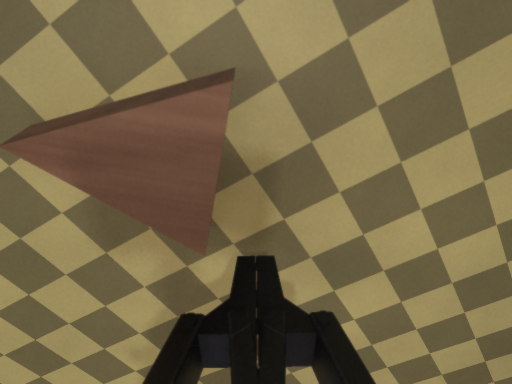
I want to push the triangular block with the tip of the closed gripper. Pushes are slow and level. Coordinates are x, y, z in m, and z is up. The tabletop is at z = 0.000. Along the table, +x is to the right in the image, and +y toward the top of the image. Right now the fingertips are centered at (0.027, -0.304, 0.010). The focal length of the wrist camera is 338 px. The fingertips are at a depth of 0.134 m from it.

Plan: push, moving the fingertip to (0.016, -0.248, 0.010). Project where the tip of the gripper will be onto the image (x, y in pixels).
(219, 140)

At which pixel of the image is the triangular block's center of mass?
(154, 158)

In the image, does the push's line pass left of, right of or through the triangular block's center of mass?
Right of it

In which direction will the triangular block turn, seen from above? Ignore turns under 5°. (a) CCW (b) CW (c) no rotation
a

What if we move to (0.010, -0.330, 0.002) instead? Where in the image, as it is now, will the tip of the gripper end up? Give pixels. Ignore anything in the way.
(218, 300)

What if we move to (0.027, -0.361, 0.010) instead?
(256, 357)
